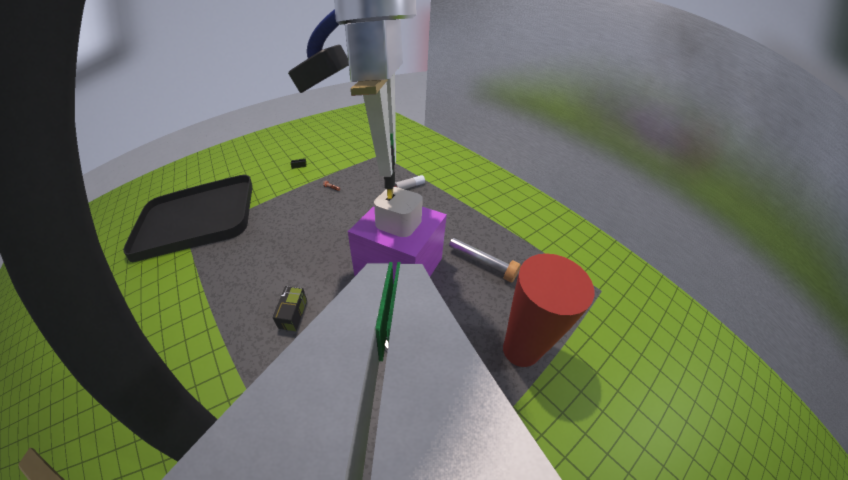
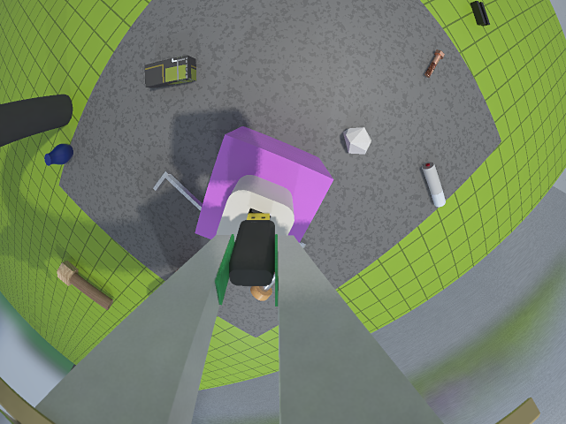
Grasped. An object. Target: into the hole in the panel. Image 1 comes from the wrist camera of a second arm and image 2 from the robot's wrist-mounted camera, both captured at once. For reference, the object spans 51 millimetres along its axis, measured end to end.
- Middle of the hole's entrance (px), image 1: (390, 197)
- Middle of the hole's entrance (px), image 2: (259, 215)
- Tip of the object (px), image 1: (390, 195)
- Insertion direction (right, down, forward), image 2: [0.03, -0.45, 0.89]
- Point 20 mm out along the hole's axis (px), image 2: (255, 234)
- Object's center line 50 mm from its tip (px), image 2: (250, 276)
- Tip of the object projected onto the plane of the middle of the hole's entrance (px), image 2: (259, 215)
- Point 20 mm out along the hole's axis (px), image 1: (390, 180)
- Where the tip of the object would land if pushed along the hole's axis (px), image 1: (390, 197)
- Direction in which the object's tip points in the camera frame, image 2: [0.00, -0.43, 0.90]
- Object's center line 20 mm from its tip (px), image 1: (389, 178)
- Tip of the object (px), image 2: (259, 217)
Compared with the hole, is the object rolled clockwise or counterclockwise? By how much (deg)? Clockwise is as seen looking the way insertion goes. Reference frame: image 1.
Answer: Counterclockwise, 23 deg
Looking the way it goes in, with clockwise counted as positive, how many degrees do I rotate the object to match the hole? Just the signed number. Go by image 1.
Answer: +23
